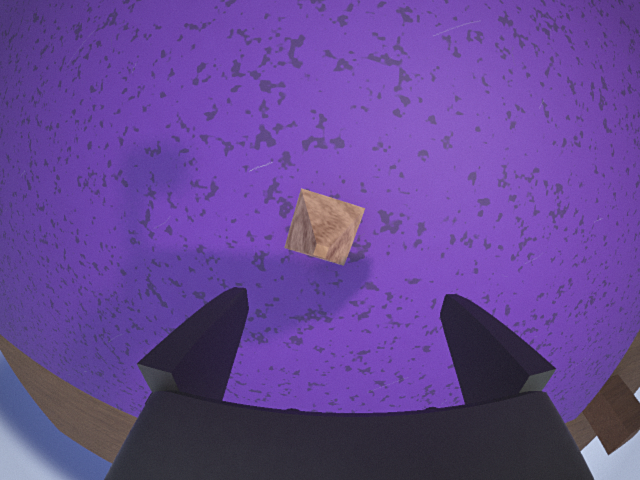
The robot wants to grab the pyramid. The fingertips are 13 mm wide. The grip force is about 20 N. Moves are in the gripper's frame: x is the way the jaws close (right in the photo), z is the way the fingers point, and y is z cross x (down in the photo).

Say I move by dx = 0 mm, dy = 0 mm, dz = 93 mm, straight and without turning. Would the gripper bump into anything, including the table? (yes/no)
yes
